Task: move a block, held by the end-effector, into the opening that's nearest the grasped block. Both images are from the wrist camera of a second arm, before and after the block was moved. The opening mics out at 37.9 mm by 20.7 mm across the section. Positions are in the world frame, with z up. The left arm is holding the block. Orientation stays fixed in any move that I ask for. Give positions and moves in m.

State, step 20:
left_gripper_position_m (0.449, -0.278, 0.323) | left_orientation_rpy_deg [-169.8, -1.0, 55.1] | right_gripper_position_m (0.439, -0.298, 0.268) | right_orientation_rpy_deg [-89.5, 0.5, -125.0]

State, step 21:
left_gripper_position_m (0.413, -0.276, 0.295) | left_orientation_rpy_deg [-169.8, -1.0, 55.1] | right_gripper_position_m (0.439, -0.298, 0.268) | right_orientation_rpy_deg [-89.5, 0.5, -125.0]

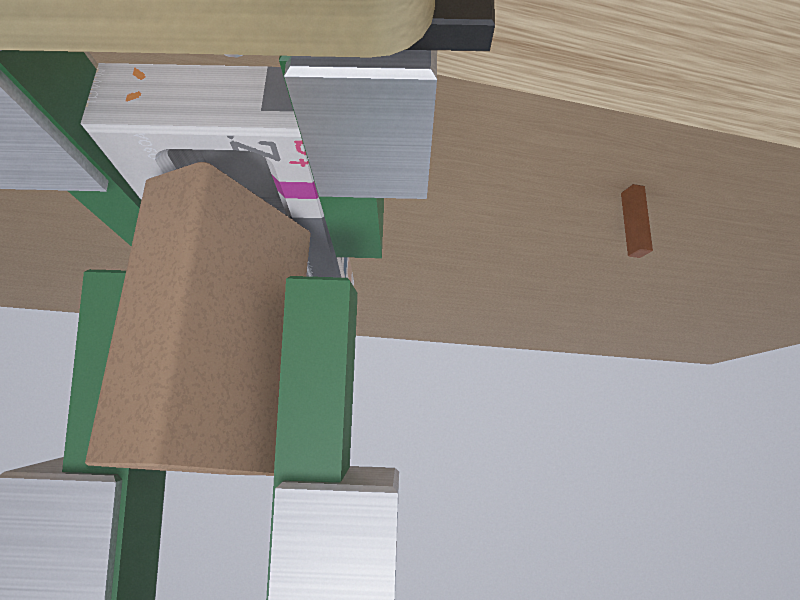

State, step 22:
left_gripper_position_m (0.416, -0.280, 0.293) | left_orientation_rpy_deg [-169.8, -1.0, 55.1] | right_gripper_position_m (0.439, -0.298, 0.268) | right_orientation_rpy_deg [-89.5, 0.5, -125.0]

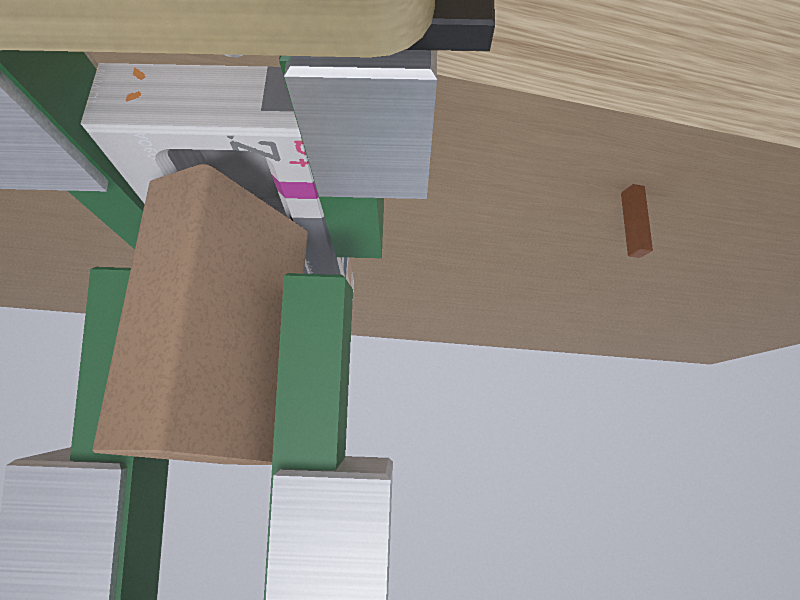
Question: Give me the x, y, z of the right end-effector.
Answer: (0.439, -0.298, 0.268)
